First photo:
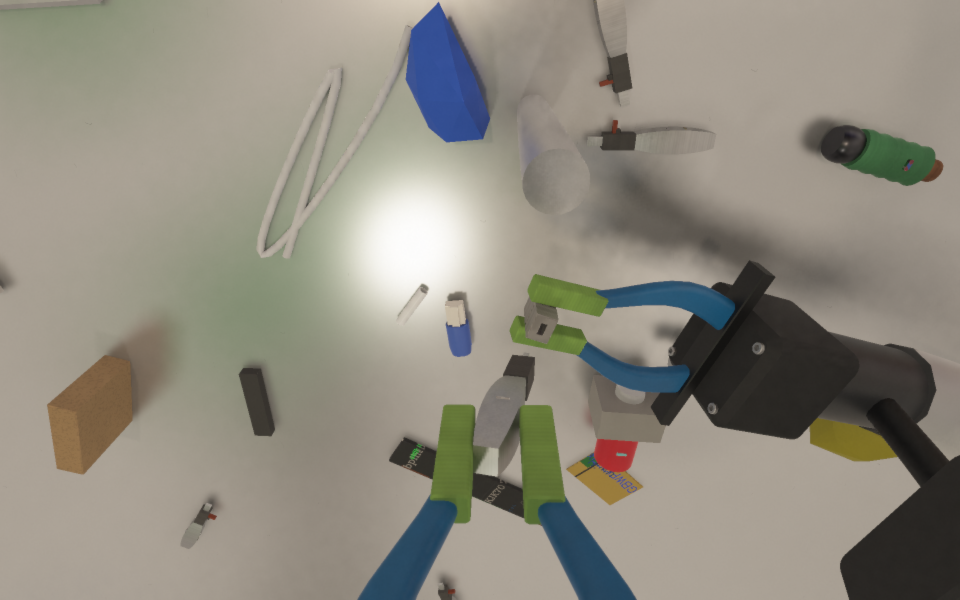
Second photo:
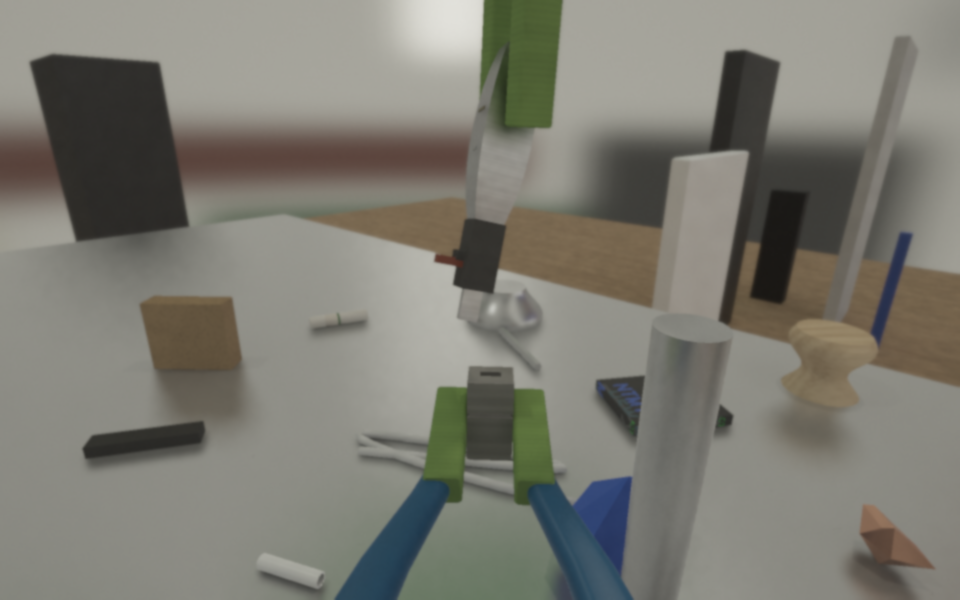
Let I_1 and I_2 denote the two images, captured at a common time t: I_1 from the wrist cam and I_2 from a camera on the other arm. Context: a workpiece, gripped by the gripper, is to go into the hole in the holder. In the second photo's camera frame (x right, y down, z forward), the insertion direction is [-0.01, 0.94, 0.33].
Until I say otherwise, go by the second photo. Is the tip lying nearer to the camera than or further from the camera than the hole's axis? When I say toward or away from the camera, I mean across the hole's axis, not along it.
further
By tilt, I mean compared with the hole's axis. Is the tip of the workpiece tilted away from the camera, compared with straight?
No
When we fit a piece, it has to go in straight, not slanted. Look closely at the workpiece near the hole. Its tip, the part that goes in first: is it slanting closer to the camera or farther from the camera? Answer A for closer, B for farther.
A
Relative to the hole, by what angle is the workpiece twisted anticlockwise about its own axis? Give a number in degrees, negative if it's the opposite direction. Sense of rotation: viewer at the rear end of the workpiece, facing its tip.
20
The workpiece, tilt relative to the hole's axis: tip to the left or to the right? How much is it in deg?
left, 10°
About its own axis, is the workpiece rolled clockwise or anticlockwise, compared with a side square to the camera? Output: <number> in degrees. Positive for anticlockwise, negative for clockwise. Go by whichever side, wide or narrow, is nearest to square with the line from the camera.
19
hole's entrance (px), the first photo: [542, 329]
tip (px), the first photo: [526, 358]
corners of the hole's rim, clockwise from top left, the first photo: [541, 323], [547, 325], [542, 335], [536, 334]
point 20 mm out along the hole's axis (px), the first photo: [545, 360]
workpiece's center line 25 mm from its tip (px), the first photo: [515, 387]
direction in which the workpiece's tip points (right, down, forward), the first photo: [0.24, -0.25, 0.94]
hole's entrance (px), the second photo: [490, 373]
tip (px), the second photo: [466, 320]
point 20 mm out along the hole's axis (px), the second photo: [492, 299]
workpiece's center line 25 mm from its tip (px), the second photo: [485, 222]
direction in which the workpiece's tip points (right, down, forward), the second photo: [-0.19, 0.98, 0.07]
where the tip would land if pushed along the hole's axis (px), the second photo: [466, 365]
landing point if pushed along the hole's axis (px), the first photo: [525, 339]
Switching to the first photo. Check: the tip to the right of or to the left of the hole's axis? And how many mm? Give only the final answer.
left, 6.8 mm
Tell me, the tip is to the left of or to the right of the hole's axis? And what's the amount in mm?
left, 6.8 mm
